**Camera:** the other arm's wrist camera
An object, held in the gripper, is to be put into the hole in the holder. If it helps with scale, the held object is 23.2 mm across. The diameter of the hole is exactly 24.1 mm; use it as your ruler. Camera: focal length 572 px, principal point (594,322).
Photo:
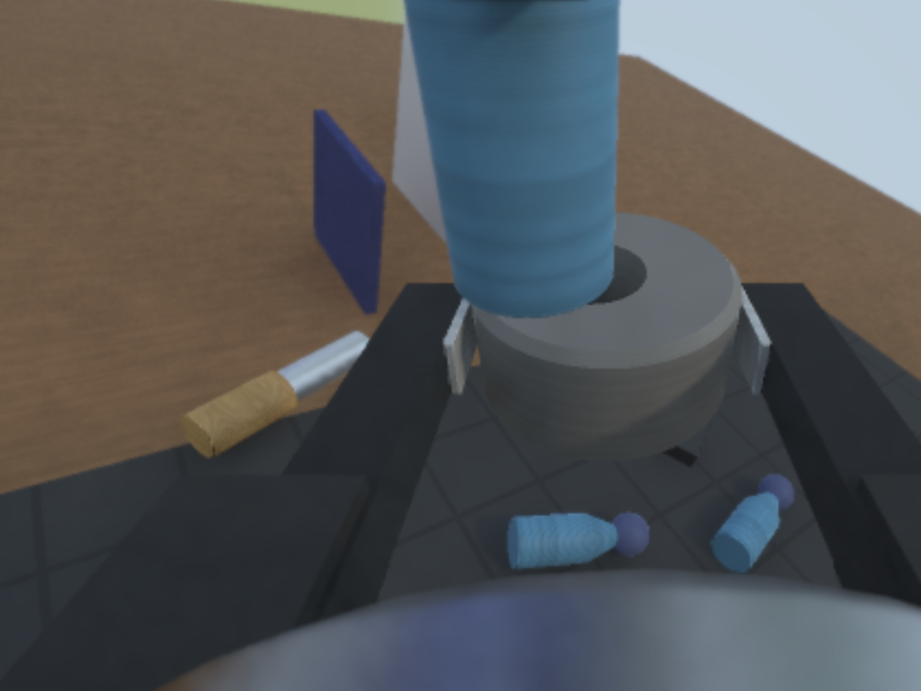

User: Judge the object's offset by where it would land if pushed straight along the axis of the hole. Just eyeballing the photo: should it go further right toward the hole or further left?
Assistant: It should go further right.
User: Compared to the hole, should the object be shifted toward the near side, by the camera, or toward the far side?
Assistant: Toward the far side, 31 mm.
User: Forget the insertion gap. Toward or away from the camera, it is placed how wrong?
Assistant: Too much toward the camera
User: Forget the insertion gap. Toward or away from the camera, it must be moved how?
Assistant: Away from the camera
